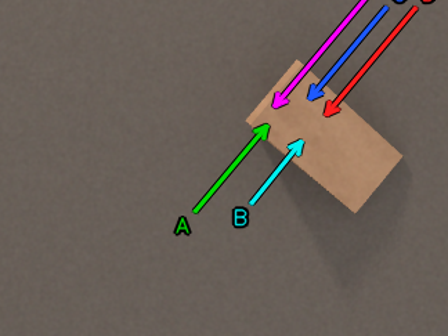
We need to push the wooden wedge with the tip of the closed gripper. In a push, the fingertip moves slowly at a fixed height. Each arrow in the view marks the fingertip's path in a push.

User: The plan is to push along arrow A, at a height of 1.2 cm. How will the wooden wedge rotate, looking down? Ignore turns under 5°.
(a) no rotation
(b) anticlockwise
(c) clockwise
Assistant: c
